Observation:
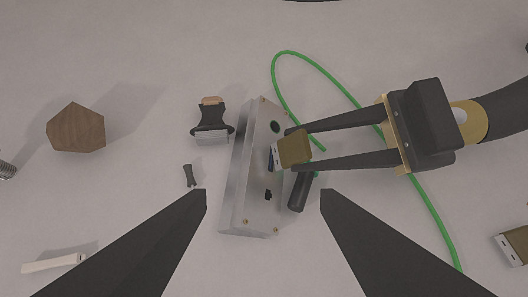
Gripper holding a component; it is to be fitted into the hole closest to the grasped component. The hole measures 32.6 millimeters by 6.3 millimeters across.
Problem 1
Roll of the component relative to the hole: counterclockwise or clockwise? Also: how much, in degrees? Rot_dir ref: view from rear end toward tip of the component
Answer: 20° counterclockwise
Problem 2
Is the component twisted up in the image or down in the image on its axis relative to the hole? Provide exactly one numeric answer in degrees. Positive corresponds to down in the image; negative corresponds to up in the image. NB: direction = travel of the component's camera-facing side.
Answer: 20
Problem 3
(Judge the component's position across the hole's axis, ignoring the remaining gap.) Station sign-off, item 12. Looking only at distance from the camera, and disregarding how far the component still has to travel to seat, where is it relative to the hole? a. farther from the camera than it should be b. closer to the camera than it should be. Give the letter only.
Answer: b
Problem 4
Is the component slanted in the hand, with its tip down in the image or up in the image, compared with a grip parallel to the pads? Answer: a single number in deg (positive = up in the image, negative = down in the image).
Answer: -1
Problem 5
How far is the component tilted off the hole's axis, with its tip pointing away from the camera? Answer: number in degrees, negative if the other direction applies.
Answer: -1
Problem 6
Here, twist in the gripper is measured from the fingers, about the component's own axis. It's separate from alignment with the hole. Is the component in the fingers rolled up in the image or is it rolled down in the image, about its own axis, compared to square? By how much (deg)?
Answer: 0°
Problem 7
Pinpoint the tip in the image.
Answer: (274, 157)
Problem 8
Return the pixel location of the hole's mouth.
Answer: (271, 158)
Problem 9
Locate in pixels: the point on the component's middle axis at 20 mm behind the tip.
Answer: (287, 152)
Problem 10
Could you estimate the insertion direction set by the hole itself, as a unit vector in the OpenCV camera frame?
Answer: [-0.62, 0.30, 0.72]
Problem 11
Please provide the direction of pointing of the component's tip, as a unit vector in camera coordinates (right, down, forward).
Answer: [-0.62, 0.32, 0.71]
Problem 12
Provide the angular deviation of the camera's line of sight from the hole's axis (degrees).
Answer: 44
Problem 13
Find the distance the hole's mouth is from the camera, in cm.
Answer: 29.8 cm
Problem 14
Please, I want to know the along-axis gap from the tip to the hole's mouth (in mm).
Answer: 9.3
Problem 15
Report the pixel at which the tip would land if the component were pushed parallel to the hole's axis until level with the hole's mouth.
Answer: (269, 159)
